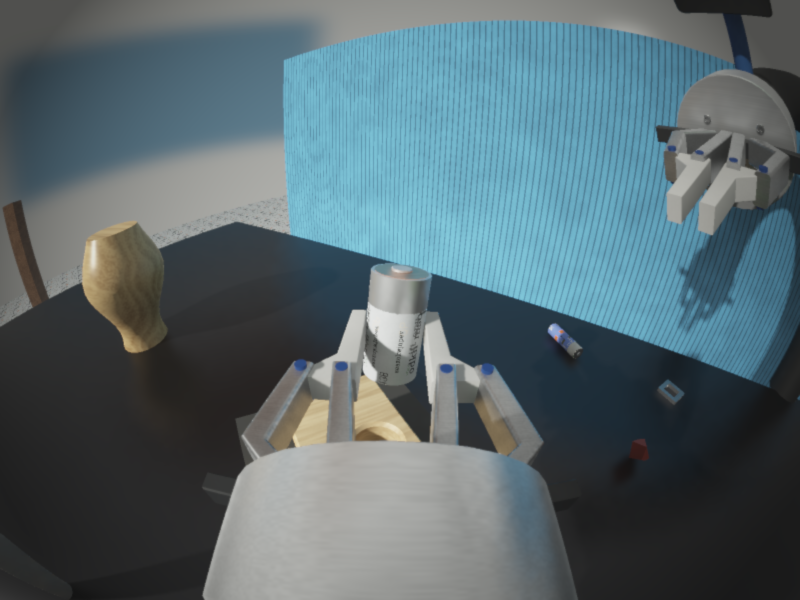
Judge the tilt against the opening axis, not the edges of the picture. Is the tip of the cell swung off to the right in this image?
No.

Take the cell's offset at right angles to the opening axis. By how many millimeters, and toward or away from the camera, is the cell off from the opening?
18 mm away from the camera.

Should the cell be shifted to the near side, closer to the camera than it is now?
Yes

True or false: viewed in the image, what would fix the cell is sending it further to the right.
False

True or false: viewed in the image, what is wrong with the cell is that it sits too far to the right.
True

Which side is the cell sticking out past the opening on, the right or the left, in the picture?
right

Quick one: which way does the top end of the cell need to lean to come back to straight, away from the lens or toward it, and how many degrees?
Toward the lens, 9°

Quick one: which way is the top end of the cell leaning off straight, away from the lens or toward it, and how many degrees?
Away from the lens, 9°
